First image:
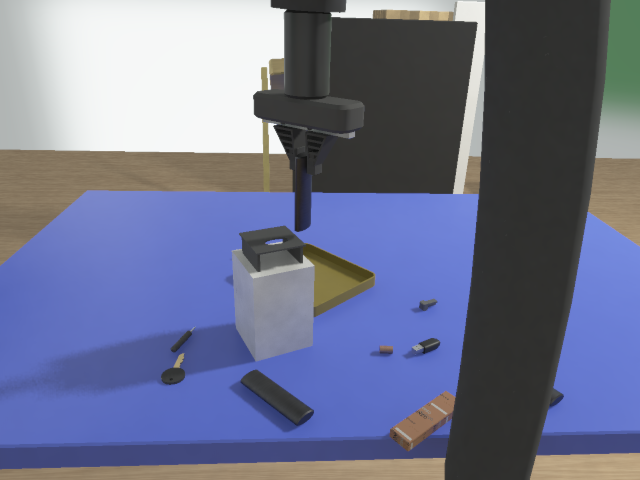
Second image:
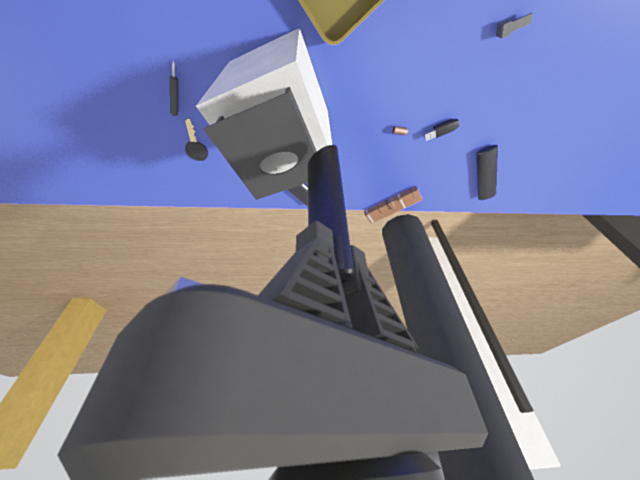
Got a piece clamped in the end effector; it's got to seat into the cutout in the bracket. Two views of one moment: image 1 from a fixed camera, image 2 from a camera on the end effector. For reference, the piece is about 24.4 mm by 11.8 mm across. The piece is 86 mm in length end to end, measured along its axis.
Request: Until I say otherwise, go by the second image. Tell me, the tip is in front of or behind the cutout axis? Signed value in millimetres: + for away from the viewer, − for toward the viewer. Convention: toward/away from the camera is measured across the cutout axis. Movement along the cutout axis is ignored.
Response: -13.3

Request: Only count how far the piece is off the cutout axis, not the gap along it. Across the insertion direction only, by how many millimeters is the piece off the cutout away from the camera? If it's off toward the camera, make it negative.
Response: -13.3 mm

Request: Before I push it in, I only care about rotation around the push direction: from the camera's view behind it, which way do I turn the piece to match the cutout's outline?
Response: Clockwise

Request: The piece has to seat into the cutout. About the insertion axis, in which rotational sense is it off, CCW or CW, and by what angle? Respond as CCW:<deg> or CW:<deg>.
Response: CCW:25.3

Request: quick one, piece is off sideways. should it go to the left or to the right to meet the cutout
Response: to the left

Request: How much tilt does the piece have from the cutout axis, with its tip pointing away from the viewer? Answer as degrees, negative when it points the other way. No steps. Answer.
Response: -6.2

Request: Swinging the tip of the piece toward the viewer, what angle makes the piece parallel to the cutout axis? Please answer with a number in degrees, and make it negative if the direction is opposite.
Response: -6.2
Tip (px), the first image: x=302, y=228
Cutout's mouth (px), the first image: x=276, y=240
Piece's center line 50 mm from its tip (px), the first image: x=303, y=186
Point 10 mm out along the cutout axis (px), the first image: x=276, y=232
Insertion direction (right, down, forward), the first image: [-0.03, 0.91, 0.42]
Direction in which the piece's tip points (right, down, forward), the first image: [-0.04, 0.86, 0.52]
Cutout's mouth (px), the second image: x=278, y=163
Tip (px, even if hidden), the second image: x=322, y=157
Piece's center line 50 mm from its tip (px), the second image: x=326, y=218
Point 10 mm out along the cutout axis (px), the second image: x=277, y=172
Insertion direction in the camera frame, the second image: [-0.06, -0.75, 0.66]
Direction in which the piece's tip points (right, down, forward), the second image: [-0.06, -0.82, 0.57]
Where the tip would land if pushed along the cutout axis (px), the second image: x=321, y=148
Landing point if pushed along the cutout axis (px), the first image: x=302, y=236

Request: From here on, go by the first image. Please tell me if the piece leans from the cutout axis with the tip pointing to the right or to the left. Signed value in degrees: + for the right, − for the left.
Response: -0.3

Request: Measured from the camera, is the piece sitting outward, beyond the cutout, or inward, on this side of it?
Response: Outward

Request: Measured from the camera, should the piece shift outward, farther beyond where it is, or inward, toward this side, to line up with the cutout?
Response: Inward
